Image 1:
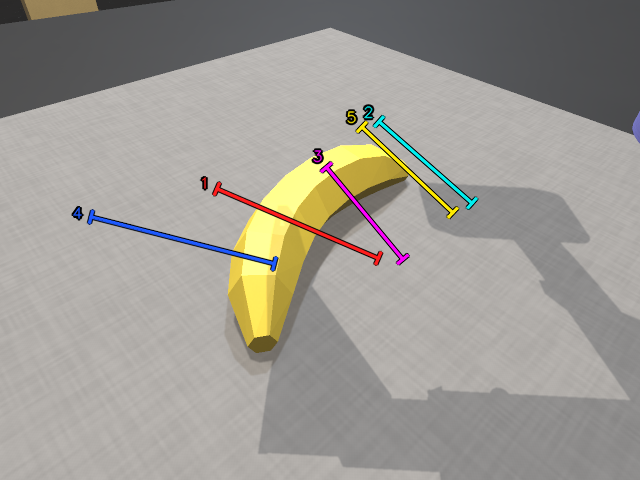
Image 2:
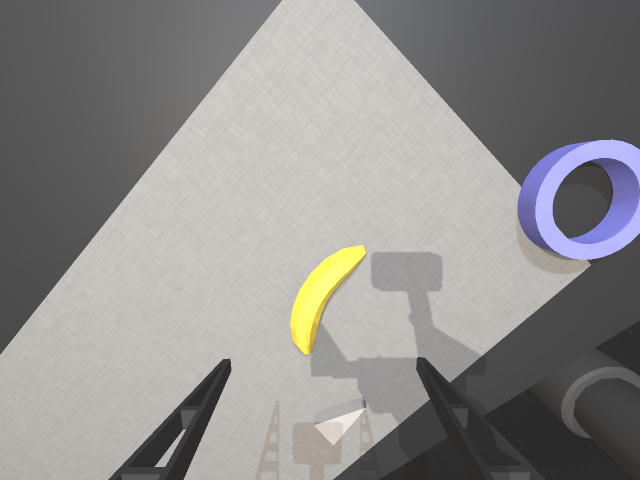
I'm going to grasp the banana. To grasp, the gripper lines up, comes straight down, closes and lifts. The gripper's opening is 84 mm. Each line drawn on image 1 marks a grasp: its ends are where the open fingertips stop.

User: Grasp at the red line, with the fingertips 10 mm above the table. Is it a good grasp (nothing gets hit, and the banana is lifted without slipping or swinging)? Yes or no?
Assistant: Yes

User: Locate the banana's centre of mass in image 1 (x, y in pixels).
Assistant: [311, 211]
